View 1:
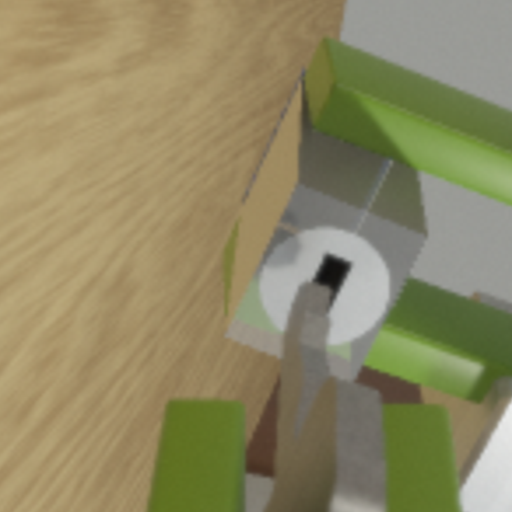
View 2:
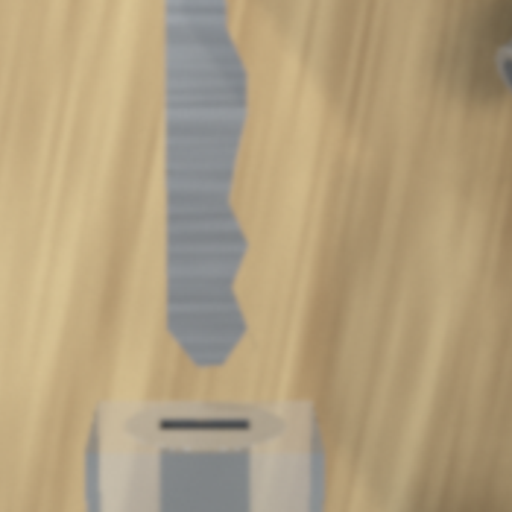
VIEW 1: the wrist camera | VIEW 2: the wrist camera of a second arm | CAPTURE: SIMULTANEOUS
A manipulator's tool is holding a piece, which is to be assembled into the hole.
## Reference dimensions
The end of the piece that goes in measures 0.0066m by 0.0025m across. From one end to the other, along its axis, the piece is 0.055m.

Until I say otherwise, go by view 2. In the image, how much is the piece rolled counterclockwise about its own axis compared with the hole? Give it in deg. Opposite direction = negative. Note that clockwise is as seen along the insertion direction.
+3
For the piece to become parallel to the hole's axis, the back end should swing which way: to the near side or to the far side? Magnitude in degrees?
0°
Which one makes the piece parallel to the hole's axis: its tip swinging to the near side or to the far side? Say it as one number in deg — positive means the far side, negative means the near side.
0
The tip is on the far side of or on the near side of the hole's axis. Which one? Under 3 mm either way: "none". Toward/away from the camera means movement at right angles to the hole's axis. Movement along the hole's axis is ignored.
none
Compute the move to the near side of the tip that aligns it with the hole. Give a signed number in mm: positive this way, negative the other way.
+1.9
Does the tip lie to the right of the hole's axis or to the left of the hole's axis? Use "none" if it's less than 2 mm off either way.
none
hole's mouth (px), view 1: (324, 287)
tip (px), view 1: (308, 297)
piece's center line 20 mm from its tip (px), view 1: (305, 399)
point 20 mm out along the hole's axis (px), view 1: (324, 384)
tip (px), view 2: (208, 362)
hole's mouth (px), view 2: (204, 425)
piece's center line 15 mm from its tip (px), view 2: (209, 173)
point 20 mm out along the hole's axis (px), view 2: (204, 171)
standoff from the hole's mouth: 4.6 mm
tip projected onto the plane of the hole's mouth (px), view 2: (208, 418)
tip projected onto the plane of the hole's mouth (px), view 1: (308, 277)
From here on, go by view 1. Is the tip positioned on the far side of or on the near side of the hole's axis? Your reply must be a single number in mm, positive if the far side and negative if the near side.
-1.0
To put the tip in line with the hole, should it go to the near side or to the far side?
far side
